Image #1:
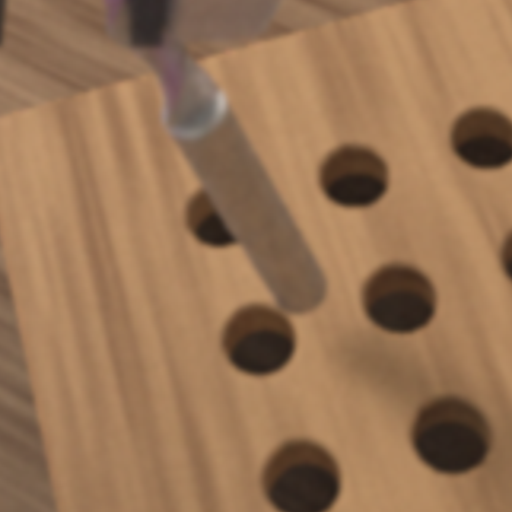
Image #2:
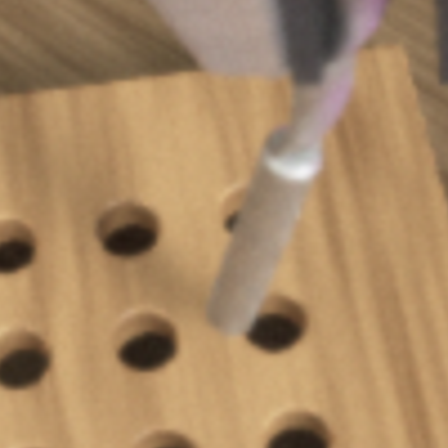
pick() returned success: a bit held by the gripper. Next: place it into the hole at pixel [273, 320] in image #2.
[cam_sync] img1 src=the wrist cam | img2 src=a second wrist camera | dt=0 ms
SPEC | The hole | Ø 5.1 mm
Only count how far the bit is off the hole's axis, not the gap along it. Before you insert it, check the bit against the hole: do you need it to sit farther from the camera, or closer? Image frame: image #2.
Farther

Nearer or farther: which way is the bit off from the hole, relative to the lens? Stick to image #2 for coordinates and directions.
Nearer

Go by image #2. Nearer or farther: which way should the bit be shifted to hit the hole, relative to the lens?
Farther

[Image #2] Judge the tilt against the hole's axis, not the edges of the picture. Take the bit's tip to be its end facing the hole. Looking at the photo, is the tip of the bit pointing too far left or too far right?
It's pointing too far left.

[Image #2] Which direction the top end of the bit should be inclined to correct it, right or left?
It should be inclined to the left.

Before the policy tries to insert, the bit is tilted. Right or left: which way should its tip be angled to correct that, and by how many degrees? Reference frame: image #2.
Right, 11 degrees

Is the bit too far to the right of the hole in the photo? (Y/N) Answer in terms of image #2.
N

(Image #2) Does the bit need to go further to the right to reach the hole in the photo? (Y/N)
Y

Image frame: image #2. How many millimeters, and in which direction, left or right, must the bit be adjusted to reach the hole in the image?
3 mm, right
